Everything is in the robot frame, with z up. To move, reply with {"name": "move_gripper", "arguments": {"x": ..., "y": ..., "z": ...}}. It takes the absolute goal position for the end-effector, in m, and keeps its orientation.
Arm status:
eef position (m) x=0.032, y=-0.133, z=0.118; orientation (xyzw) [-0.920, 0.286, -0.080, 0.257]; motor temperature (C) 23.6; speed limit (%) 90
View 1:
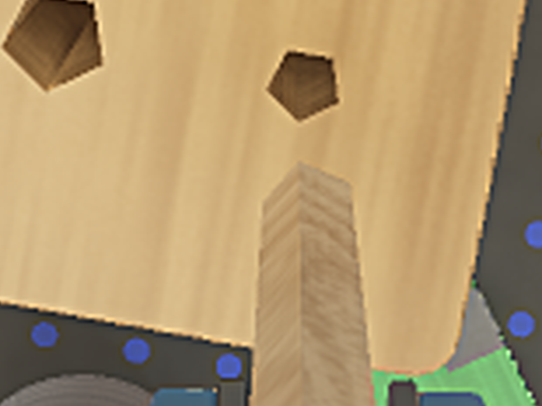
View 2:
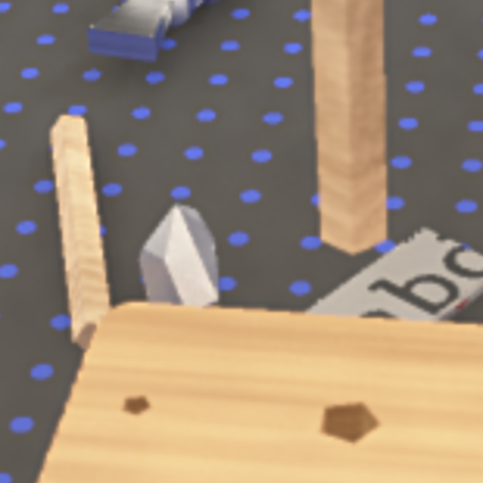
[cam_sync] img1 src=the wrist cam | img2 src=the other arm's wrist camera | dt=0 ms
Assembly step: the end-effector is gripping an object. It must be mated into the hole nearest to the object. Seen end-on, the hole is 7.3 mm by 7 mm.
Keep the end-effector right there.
{"name": "move_gripper", "arguments": {"x": 0.032, "y": -0.133, "z": 0.118}}
